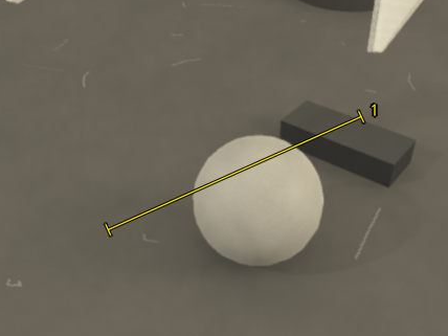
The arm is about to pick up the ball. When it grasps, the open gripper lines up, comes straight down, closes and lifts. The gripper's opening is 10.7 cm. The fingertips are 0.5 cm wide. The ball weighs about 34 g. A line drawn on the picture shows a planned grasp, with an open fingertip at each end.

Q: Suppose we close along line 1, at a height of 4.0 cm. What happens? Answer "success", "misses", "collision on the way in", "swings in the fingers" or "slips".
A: slips
